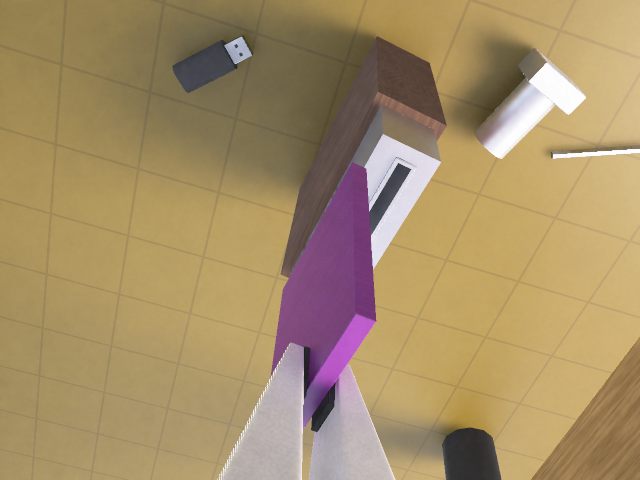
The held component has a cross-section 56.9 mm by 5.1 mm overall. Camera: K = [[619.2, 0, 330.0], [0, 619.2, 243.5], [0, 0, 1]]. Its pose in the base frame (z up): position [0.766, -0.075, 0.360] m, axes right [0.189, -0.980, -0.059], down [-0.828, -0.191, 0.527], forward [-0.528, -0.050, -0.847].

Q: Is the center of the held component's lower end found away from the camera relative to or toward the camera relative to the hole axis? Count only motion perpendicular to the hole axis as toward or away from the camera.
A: toward
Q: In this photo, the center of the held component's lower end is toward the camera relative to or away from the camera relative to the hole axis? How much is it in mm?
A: toward, 19 mm
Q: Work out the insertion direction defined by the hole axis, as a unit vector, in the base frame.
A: [0.00, 0.00, -1.00]
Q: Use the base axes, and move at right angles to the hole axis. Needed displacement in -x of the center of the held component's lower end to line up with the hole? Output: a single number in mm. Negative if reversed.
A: 16
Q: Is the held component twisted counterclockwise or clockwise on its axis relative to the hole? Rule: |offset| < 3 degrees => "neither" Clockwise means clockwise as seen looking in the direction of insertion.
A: neither
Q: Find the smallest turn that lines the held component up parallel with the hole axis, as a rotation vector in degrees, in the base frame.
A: [-2, 1, 0]
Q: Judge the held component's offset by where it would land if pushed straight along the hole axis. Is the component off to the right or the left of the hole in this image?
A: The left
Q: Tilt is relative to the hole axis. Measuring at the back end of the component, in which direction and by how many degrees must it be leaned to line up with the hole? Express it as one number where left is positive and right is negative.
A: +2°
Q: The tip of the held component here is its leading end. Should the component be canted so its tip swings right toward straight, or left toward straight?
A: Right
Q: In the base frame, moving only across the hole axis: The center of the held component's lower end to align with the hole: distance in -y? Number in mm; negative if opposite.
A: 21
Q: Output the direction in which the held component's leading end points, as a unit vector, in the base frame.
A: [0.01, 0.04, -1.00]
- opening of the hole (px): [371, 222]
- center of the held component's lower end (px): [321, 232]
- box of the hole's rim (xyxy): [334, 162, 411, 275]
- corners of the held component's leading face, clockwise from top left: [352, 161], [366, 168], [295, 294], [282, 289]
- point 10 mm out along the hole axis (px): [371, 234]
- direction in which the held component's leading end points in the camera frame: [0.02, -0.54, 0.84]
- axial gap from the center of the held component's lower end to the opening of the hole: 43 mm
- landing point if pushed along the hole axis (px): [329, 178]
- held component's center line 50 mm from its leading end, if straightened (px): [309, 325]
